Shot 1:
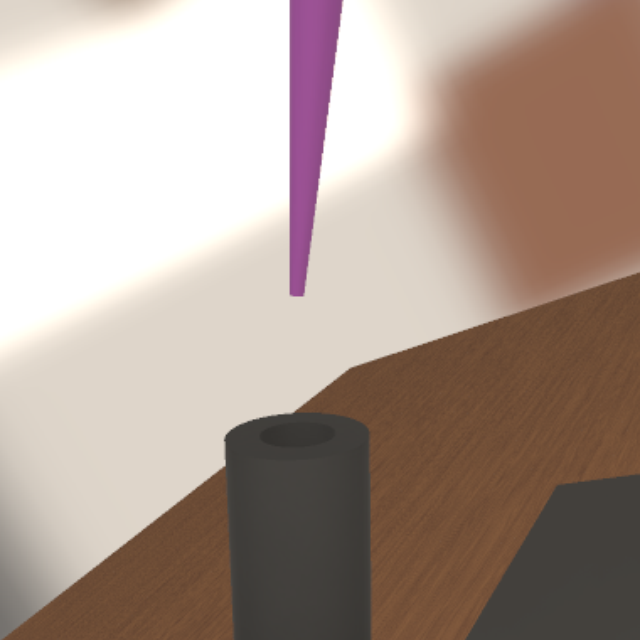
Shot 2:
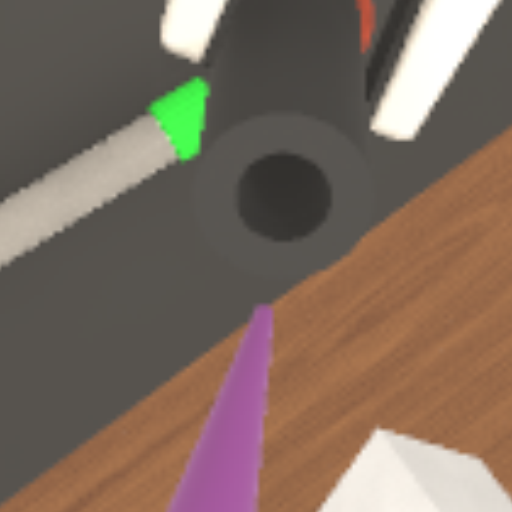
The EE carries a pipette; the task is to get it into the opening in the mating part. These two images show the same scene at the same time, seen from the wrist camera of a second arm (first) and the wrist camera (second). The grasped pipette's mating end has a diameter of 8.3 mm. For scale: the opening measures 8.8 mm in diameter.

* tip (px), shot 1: (296, 295)
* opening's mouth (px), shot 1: (297, 434)
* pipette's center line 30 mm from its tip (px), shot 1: (314, 28)
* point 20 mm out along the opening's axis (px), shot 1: (293, 260)
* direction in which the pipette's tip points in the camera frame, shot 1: [-0.09, 0.98, 0.16]
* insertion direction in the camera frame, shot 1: [0.00, 0.99, 0.17]
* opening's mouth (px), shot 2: (283, 197)
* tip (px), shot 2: (264, 314)
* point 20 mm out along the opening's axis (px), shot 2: (280, 292)
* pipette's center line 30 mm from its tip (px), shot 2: (218, 490)
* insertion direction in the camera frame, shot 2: [0.00, -0.37, 0.93]
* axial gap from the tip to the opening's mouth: 15.5 mm
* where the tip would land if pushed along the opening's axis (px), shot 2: (267, 239)
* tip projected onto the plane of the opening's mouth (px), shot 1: (300, 421)
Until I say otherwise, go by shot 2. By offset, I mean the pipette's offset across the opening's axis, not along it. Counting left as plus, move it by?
-1.3 mm
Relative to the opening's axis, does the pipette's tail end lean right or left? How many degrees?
left, 5.0°
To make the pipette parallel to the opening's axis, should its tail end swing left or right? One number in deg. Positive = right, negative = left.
5.0
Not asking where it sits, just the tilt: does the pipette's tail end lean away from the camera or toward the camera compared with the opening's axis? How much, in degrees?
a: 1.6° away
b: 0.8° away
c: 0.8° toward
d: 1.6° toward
d
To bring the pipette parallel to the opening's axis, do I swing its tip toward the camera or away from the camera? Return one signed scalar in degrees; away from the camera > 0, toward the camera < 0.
-1.6
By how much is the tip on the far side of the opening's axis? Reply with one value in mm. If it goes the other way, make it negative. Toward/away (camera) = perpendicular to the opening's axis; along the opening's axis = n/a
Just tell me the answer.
4.3
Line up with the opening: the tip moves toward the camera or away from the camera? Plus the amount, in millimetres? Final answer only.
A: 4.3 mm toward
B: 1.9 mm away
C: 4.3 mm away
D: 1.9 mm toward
A
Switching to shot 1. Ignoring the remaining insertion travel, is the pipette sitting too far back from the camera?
Yes.
